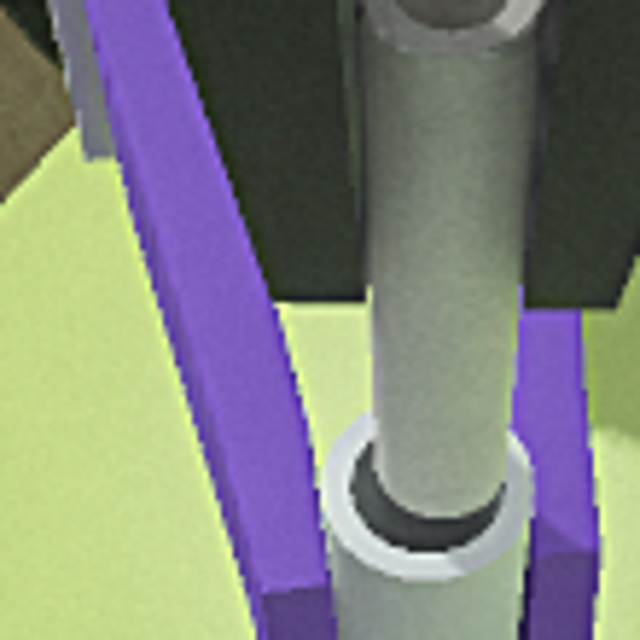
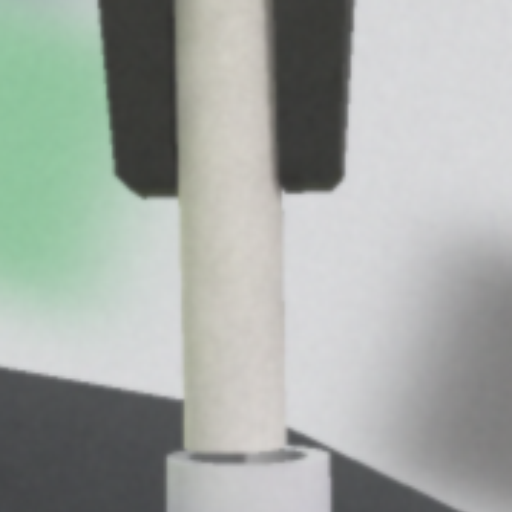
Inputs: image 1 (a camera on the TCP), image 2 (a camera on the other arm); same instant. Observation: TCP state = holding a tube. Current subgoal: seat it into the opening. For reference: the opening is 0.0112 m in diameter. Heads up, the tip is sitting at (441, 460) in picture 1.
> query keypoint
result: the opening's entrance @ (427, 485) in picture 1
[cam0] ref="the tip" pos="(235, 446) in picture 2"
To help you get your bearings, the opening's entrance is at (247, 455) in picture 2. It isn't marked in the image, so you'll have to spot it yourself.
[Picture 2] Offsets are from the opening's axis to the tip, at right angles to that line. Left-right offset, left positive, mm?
1.1 mm
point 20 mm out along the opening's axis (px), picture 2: (243, 239)
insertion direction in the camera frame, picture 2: [0.02, 1.00, 0.08]
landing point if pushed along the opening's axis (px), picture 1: (441, 468)
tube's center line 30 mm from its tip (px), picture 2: (229, 115)

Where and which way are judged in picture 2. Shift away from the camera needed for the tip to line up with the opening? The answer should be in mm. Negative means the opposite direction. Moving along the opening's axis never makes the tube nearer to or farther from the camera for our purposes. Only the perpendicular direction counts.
1.2
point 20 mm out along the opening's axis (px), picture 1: (429, 324)
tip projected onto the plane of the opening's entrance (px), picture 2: (235, 457)

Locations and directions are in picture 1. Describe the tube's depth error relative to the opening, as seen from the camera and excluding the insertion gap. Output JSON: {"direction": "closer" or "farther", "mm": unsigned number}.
{"direction": "farther", "mm": 1.4}

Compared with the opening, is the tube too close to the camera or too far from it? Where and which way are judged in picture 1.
Too far
